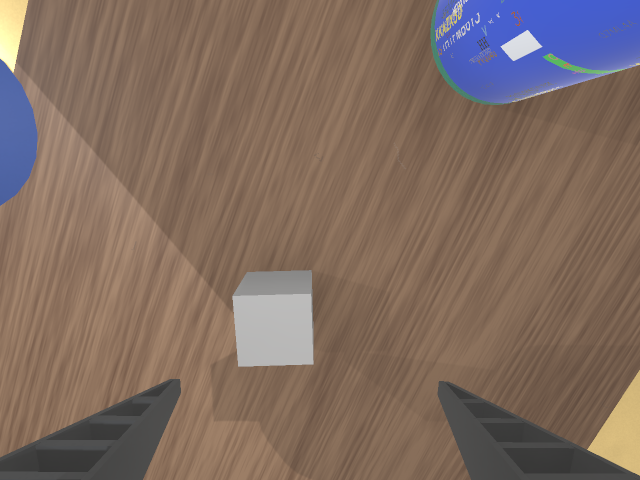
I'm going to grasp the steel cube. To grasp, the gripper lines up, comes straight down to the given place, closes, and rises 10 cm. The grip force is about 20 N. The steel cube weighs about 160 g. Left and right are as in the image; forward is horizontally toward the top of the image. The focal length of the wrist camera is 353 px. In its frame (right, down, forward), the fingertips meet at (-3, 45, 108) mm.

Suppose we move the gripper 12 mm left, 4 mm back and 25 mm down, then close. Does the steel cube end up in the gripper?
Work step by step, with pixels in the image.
Open fingertips: (173, 354) and (382, 356)
Their height above the table: 22 mm
Way in: clear.
The fingers overlap it by 5 mm from their tips.
Width at the pads: 26 mm
Once gripped, the pads press on it head-on.
Weight: about 160 g
Center of mass: (277, 314), 13 mm horizontally from the middle of where it's gripped
The pads can hold that.
Answer: Yes

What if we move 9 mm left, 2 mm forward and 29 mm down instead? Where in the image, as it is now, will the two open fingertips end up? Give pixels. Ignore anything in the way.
(183, 335) and (389, 337)

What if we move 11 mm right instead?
(216, 385) and (472, 387)
